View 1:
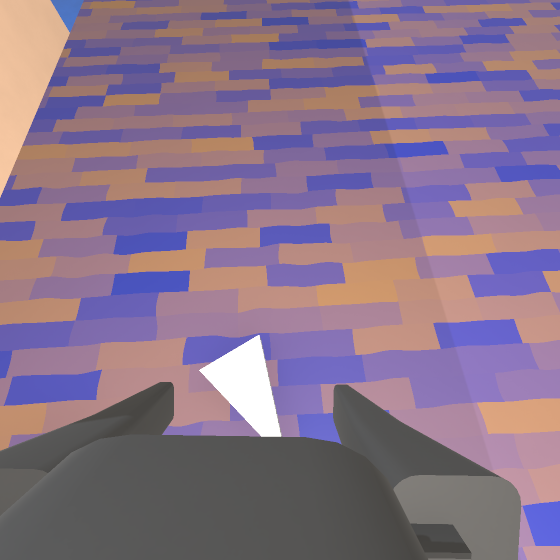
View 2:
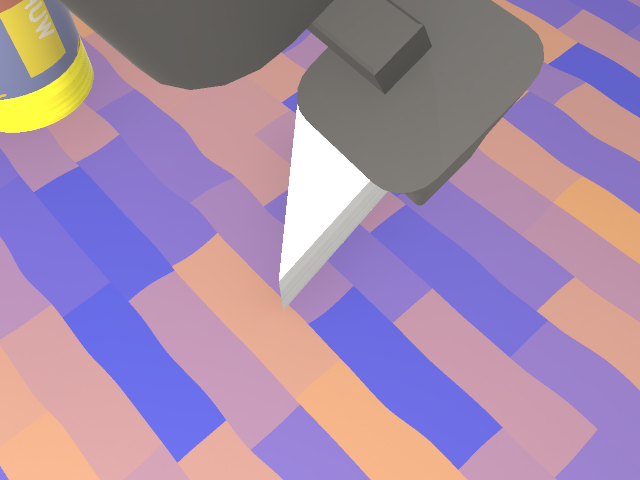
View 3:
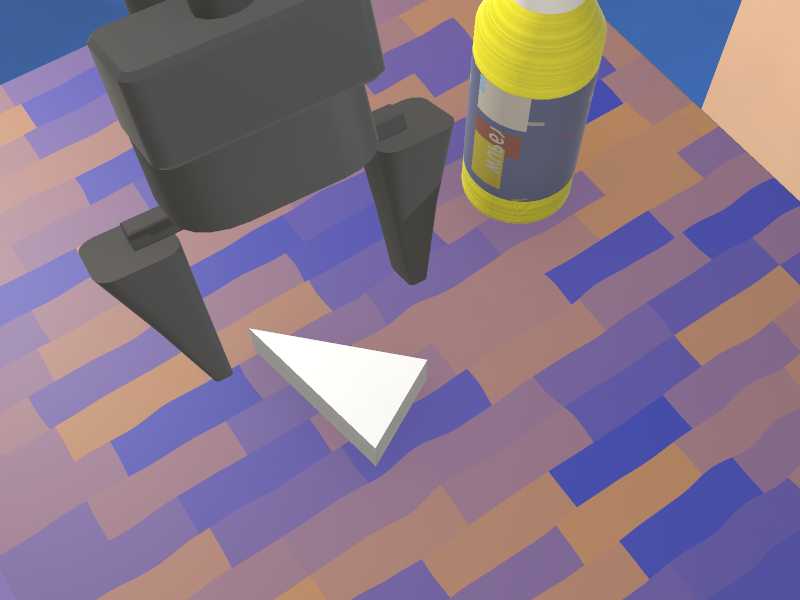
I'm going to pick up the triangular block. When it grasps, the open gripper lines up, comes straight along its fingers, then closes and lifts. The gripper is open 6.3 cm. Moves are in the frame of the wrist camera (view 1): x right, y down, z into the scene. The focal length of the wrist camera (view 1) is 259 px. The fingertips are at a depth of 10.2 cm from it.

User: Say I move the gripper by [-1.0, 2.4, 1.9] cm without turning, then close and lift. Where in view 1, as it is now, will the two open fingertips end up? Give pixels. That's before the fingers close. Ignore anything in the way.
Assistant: [169, 432] and [303, 434]

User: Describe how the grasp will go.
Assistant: The fingers miss it, and close on air.
